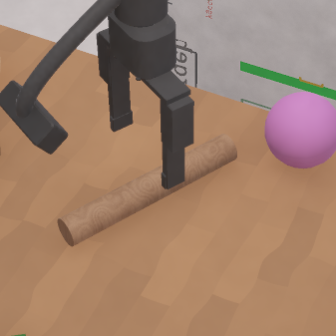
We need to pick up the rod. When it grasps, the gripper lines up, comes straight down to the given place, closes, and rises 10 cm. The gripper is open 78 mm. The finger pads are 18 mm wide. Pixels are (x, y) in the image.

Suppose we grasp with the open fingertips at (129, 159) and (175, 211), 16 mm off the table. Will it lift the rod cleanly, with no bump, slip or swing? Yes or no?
Yes
